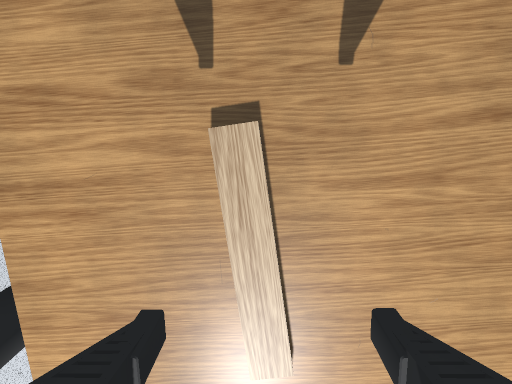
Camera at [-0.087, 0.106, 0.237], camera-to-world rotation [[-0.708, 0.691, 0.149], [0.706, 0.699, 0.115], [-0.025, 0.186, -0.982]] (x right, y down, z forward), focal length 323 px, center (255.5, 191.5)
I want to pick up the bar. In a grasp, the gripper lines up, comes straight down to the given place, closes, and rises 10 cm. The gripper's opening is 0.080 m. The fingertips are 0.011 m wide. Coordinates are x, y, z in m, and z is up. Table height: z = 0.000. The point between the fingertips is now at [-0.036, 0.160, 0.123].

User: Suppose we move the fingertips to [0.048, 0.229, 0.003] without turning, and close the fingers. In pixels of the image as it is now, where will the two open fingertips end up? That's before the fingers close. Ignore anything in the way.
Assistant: [204, 358] and [302, 358]

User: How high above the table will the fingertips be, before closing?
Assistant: 0.003 m

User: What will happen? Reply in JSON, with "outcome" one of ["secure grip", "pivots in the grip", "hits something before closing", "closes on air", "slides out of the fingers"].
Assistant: {"outcome": "secure grip"}
